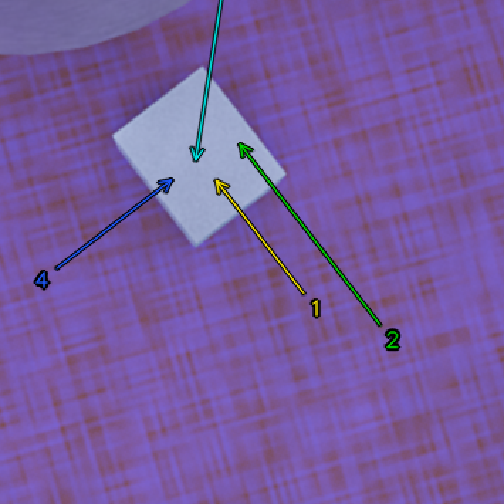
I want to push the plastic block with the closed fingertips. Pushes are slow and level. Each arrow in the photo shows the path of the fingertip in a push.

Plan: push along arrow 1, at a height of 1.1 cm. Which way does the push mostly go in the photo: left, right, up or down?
up

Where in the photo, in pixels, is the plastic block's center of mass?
[198, 160]

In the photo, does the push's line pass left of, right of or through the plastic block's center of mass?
Through it

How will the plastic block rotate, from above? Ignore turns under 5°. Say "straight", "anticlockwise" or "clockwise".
straight
